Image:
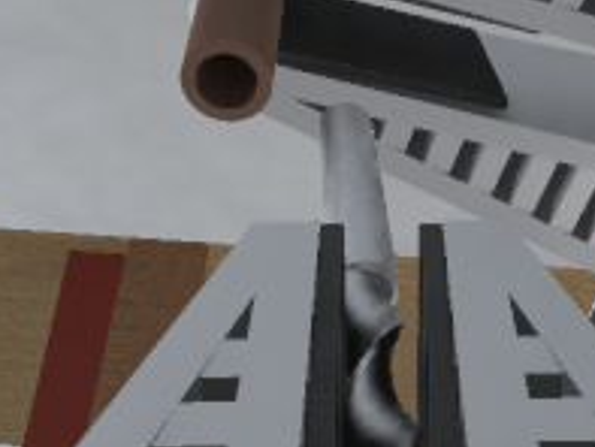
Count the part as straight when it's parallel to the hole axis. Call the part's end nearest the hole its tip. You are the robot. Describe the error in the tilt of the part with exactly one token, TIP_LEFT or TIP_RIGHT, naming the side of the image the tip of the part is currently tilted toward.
TIP_LEFT
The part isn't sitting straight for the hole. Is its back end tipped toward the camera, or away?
Toward
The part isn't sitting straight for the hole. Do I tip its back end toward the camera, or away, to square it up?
Away
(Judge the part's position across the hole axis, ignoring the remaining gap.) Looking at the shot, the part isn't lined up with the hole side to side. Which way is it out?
Right
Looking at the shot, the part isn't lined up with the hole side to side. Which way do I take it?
Left
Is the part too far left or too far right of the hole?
right
